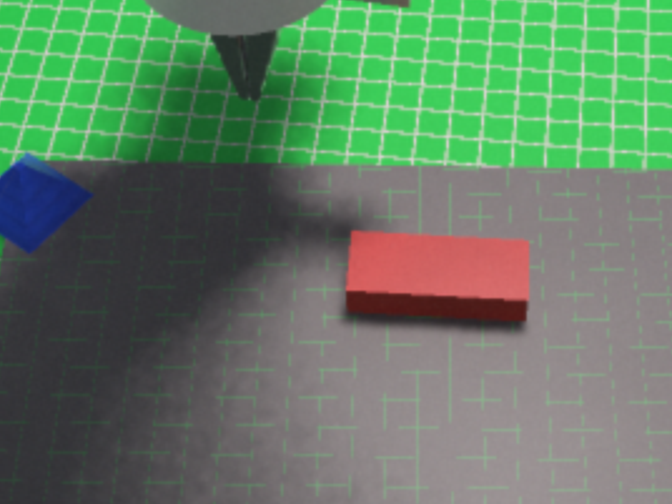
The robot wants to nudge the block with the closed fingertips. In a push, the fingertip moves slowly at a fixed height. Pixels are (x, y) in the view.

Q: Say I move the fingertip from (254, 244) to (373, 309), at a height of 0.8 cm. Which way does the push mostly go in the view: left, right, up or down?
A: right

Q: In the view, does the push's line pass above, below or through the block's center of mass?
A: Below it

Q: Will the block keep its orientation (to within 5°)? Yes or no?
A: No
